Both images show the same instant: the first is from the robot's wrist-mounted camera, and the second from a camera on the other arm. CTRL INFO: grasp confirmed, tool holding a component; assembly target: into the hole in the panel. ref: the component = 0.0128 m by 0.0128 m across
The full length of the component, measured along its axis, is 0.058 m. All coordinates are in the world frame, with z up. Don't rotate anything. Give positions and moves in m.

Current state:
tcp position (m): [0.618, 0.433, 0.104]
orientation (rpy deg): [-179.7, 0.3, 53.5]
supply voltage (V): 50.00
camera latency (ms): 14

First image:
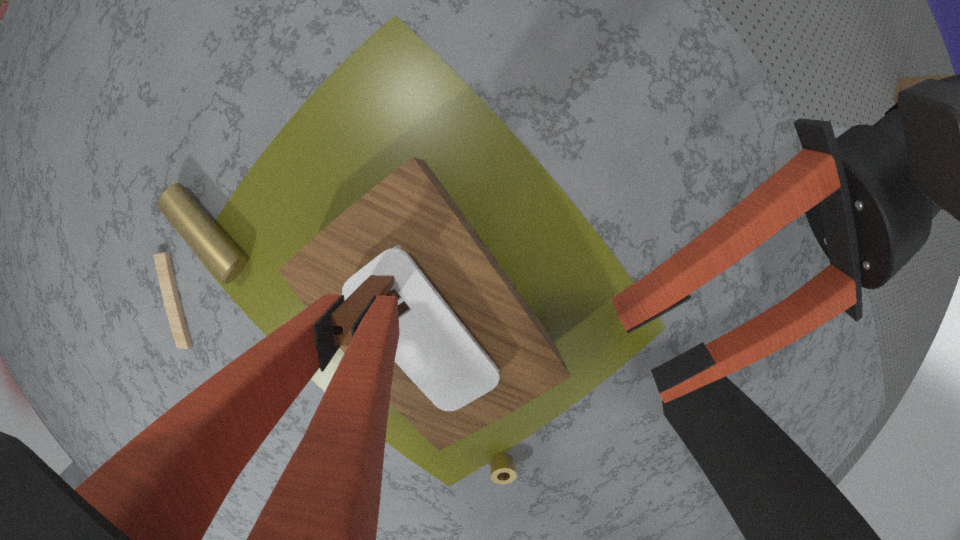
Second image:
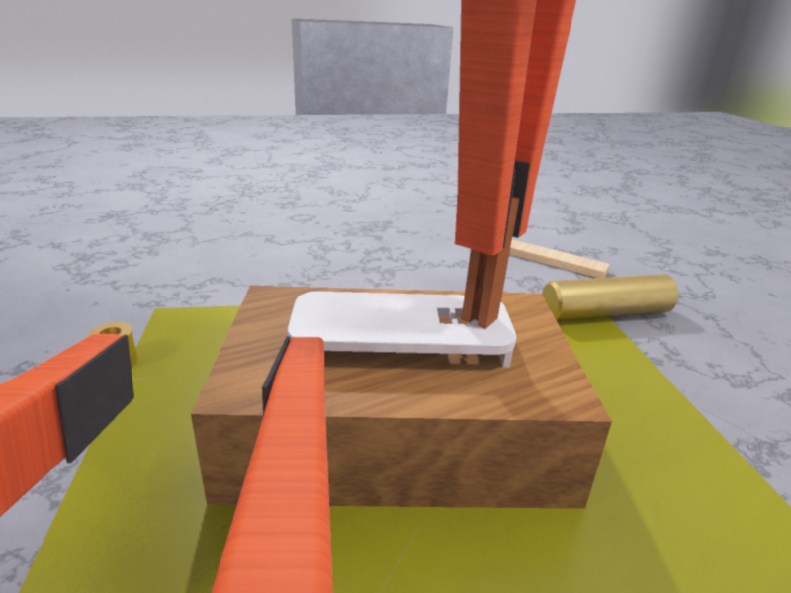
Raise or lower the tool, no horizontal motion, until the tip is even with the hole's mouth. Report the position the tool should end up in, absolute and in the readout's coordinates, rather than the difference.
[0.618, 0.433, 0.104]

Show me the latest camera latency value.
14 ms

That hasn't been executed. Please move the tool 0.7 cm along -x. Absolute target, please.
[0.611, 0.433, 0.104]
